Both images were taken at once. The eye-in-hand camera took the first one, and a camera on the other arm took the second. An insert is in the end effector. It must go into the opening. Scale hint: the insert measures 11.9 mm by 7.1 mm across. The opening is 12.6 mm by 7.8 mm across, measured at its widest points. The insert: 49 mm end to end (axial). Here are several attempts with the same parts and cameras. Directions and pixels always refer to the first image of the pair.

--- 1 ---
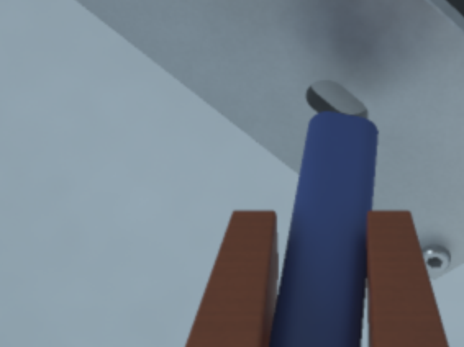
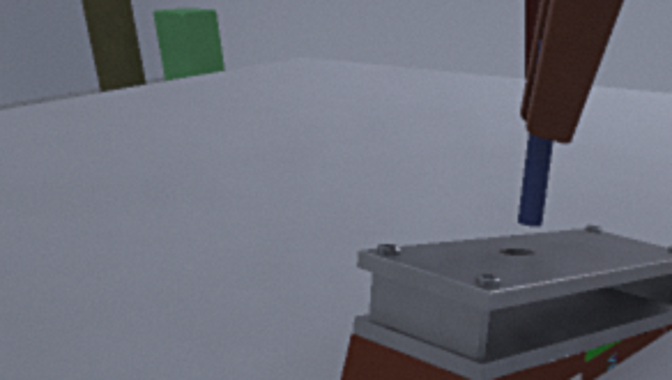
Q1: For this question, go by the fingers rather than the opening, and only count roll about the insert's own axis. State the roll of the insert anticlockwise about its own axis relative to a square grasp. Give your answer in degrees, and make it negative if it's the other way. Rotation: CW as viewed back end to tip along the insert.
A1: -8.8

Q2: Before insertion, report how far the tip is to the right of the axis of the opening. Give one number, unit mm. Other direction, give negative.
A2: 1.9

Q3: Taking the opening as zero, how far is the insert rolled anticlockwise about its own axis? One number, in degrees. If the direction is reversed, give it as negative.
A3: 34.9
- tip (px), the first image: (343, 130)
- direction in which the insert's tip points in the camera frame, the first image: [0.09, -0.57, 0.82]

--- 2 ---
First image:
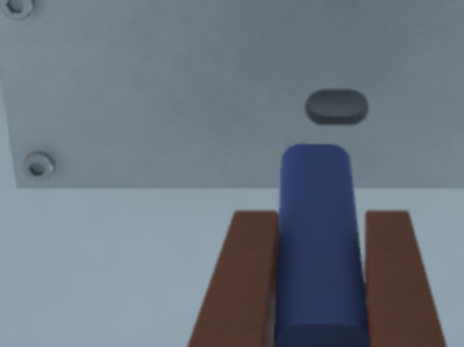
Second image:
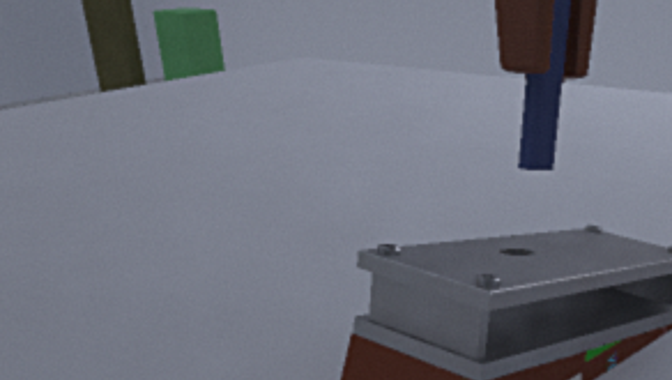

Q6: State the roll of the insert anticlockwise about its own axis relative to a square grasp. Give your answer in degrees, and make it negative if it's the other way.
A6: -2.4

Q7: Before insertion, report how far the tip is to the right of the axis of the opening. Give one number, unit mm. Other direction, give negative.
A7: -3.5

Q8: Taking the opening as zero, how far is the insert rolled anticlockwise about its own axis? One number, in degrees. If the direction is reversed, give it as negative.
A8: -2.4
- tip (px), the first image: (315, 162)
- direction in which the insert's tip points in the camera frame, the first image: [-0.04, -0.35, 0.94]

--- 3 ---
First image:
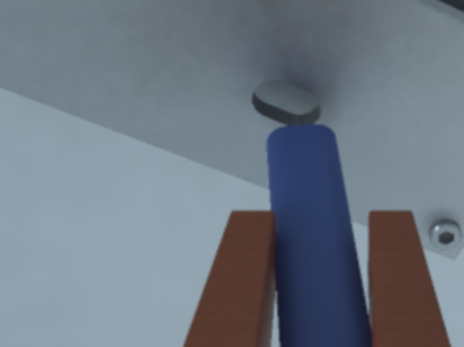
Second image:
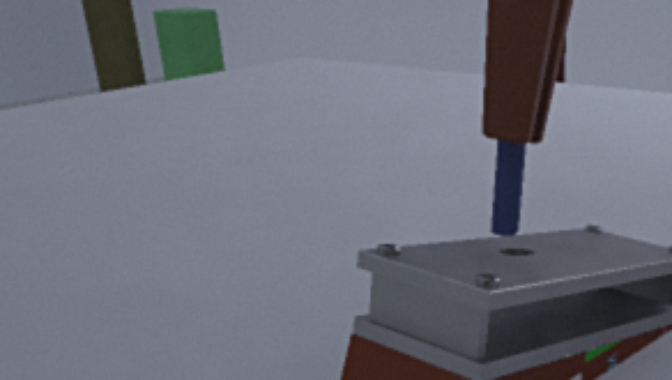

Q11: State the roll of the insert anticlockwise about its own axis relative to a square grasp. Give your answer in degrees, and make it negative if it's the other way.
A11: -0.1

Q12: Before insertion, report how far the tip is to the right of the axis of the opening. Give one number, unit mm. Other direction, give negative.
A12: 2.5

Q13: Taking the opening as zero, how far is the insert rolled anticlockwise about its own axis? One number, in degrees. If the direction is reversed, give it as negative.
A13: 27.2
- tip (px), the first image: (301, 142)
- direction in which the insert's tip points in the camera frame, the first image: [-0.11, -0.49, 0.86]

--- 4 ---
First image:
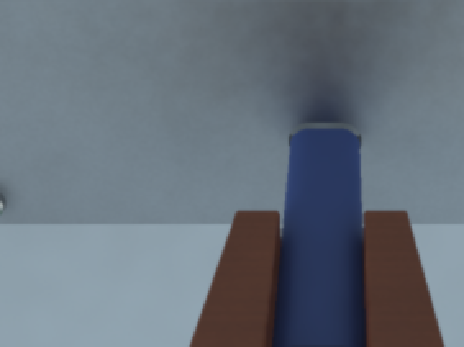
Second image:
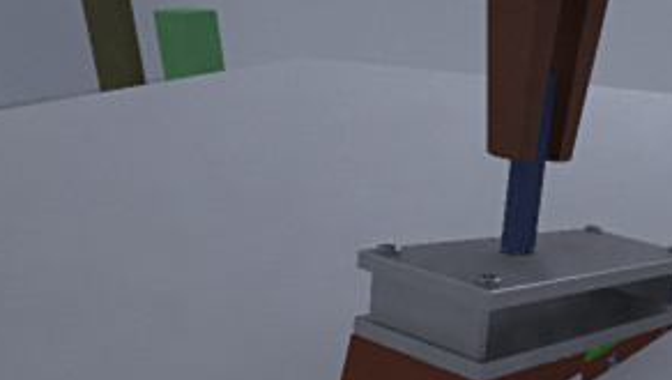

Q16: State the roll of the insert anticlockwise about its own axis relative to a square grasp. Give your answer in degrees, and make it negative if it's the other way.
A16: 0.0

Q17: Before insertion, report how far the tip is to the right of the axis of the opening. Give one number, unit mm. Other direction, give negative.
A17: 0.0

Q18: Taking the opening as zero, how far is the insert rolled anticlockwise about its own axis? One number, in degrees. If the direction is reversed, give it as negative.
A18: 0.0
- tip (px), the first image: (324, 145)
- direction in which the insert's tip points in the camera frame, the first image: [0.00, -0.47, 0.89]

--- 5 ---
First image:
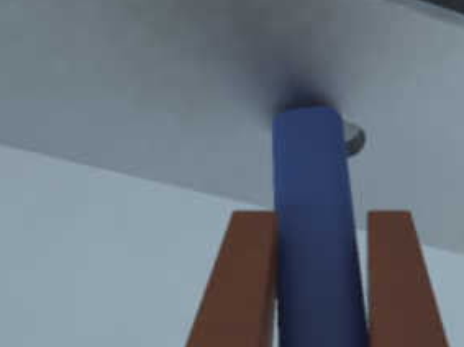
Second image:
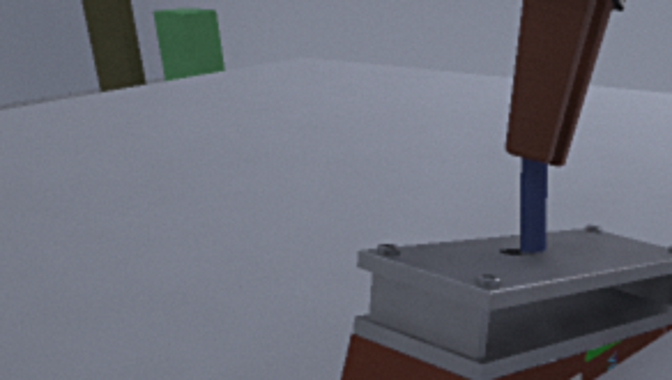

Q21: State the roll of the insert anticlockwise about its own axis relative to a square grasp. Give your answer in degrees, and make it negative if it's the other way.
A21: 4.0

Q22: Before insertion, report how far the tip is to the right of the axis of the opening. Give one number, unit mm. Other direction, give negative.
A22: -3.5

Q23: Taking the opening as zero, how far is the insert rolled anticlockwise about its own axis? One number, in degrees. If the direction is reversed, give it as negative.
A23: 27.6
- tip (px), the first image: (307, 123)
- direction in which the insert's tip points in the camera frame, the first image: [-0.08, -0.62, 0.78]

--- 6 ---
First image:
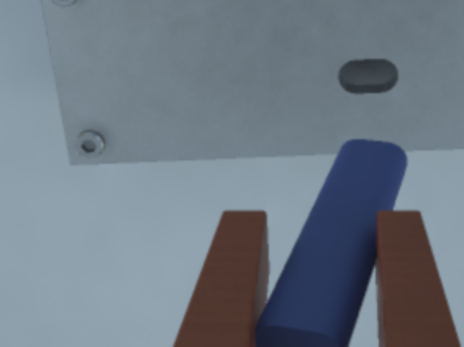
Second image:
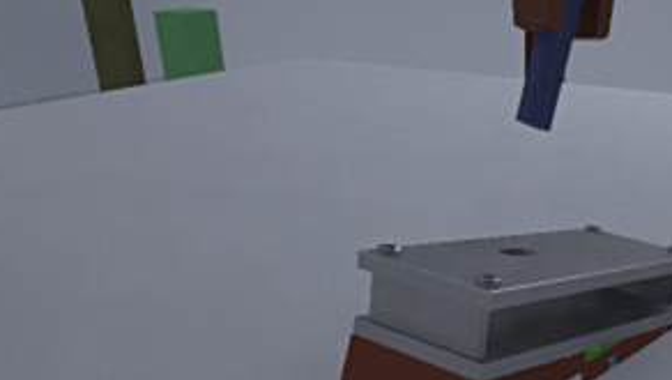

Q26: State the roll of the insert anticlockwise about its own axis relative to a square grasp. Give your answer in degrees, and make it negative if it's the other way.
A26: 0.1

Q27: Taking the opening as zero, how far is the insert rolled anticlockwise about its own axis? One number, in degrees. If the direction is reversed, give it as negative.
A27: -2.8
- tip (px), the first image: (373, 158)
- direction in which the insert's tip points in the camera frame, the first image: [0.22, -0.38, 0.90]
